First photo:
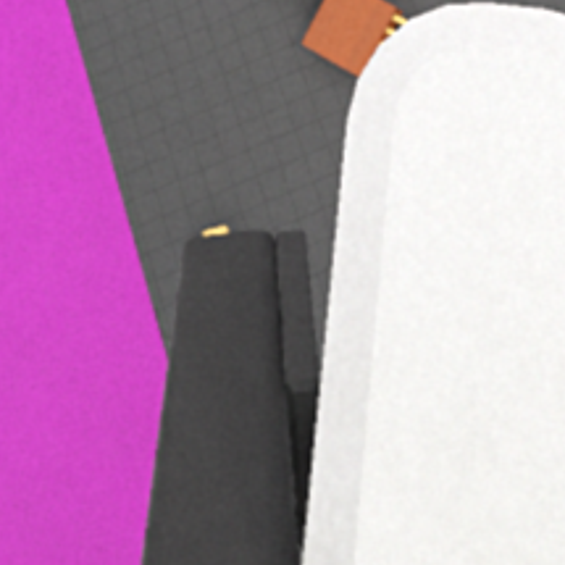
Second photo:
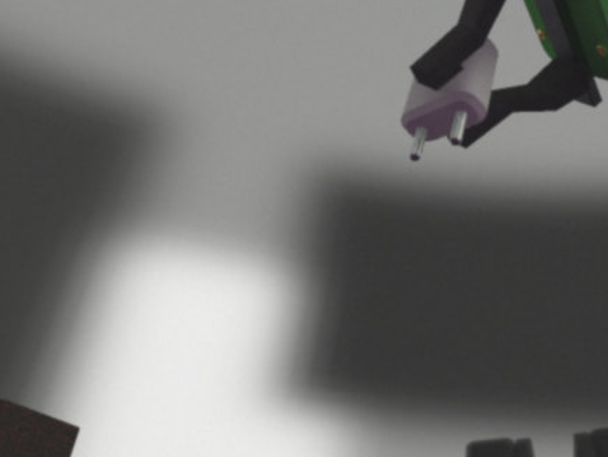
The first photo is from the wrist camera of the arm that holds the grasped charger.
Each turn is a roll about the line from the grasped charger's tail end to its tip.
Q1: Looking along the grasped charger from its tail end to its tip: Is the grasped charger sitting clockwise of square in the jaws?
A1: yes

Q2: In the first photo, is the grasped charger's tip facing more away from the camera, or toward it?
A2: away

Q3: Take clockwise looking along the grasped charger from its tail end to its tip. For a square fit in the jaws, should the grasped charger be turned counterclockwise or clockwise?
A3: counterclockwise

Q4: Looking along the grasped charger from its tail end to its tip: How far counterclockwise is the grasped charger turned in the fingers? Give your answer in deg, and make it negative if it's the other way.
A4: -12.0

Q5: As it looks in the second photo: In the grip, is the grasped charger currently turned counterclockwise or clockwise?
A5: counterclockwise
